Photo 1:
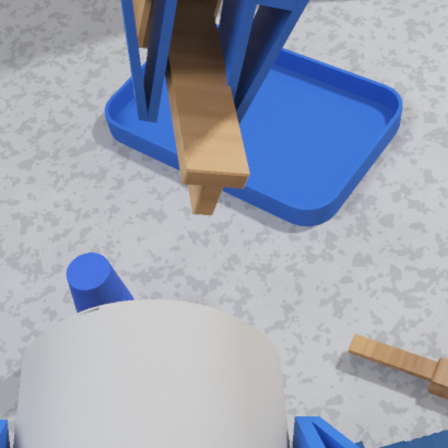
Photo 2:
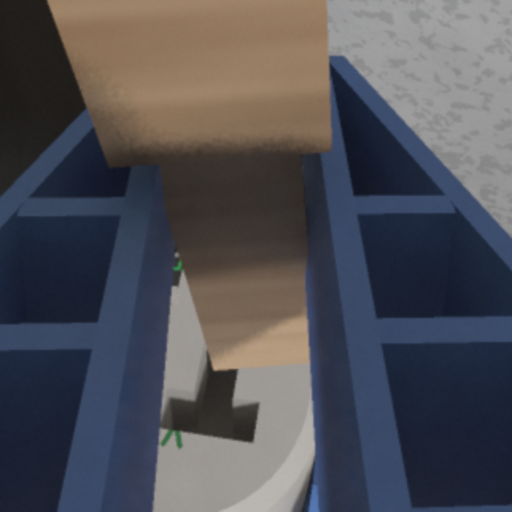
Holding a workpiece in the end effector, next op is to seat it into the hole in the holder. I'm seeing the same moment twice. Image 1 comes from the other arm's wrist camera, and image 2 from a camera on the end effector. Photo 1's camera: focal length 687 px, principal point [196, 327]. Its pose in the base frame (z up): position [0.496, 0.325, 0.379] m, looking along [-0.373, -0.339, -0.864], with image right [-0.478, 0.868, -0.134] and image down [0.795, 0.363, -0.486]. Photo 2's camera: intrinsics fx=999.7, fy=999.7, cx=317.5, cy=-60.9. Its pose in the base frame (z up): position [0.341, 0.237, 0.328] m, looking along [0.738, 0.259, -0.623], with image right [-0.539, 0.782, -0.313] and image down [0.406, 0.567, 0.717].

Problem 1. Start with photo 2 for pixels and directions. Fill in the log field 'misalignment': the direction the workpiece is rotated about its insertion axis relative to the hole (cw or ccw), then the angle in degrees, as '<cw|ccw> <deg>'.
ccw 11
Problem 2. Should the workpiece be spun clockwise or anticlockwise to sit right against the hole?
clockwise
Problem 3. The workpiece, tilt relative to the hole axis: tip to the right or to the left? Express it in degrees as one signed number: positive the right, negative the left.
+5
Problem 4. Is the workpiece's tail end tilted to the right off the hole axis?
No
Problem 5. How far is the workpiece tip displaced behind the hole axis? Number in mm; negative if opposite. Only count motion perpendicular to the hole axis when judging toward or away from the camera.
-2.3
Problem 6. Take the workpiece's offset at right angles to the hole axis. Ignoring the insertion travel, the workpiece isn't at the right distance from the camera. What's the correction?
Move it farther from the camera.
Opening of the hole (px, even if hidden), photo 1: [178, 359]
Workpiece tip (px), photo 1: [210, 195]
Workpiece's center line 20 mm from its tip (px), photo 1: [195, 109]
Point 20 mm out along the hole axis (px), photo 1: [176, 246]
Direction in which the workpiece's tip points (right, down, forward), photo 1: [0.13, 0.85, -0.50]
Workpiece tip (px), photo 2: [264, 316]
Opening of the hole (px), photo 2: [215, 386]
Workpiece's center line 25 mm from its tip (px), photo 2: [244, 202]
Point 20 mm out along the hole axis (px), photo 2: [213, 328]
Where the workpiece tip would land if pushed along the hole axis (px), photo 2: [258, 404]
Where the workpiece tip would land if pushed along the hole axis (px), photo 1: [220, 354]
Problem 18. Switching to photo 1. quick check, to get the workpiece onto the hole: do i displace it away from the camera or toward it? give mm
away from the camera, 0.9 mm
